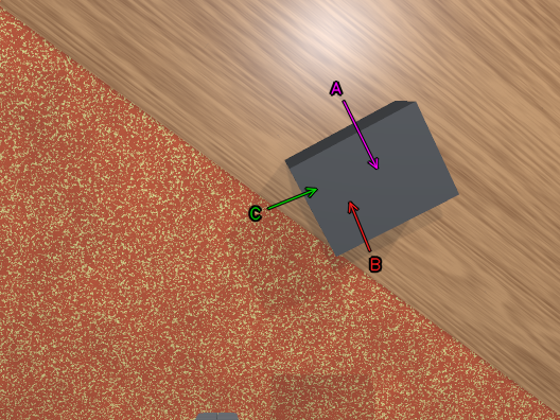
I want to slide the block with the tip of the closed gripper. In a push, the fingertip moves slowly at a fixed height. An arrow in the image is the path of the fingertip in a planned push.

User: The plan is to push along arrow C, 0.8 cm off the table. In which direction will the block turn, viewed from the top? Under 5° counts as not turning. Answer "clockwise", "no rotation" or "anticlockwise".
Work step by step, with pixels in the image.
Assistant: The push goes from (268, 208) to (315, 189).
In the image, it goes mostly right.
The center of mass is at (366, 176). Projected to the push's height, it's at (362, 173).
The push's line passes through the center of mass.
Pushing right, through the center of mass, slides it with almost no turn.
Answer: no rotation
